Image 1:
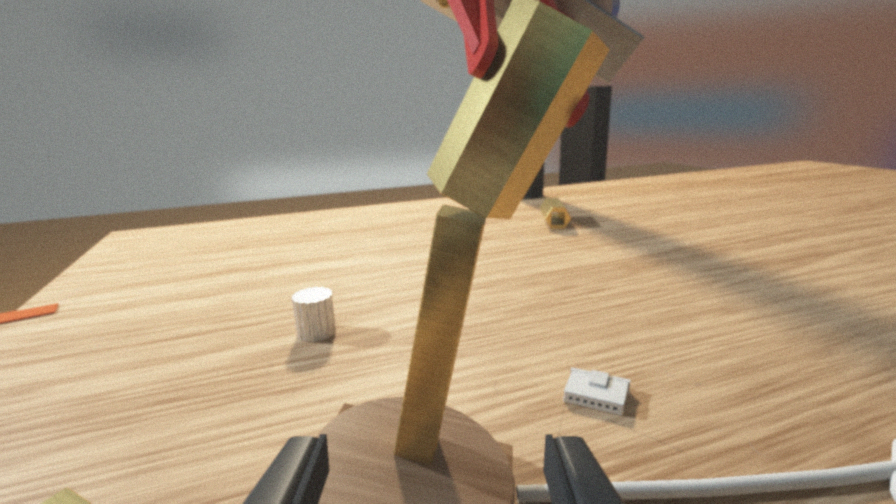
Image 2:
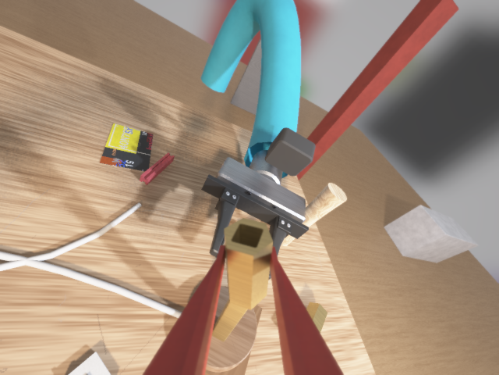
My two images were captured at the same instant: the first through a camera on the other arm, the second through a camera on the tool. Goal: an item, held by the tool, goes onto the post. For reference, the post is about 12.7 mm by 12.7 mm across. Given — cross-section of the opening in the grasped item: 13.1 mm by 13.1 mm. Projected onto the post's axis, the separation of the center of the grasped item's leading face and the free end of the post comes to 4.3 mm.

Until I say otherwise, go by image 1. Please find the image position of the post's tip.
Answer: [462, 213]
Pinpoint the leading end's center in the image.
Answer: [468, 197]
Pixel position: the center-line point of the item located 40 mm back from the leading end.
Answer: [546, 52]
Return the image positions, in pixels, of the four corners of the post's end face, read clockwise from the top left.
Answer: [443, 203], [487, 213], [484, 225], [435, 214]
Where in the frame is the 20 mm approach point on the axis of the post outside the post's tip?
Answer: [477, 138]
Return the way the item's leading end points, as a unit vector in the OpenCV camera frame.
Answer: [-0.45, 0.82, 0.34]
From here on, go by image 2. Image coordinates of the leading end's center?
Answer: [246, 289]
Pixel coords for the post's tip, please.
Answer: [246, 289]
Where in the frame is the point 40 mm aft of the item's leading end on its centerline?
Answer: [247, 244]
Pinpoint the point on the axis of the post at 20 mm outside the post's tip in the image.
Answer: [256, 274]
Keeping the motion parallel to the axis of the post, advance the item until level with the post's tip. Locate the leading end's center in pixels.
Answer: [244, 292]
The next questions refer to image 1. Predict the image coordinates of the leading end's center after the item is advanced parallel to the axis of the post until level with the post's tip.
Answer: [465, 212]
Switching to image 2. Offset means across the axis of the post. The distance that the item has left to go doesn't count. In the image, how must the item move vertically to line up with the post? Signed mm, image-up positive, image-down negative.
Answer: +2 mm
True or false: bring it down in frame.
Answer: False
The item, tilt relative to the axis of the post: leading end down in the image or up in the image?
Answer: Down
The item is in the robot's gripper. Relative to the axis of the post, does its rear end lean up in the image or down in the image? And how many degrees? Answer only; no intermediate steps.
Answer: Up, 5°
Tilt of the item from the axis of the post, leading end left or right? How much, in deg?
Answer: Right, 16°
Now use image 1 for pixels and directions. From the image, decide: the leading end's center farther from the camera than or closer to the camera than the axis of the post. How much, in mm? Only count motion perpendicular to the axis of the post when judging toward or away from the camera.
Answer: Farther, 2 mm
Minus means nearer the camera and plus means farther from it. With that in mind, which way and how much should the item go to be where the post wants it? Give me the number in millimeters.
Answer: -2 mm
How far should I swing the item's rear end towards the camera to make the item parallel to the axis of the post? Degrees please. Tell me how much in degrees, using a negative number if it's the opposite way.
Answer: -1
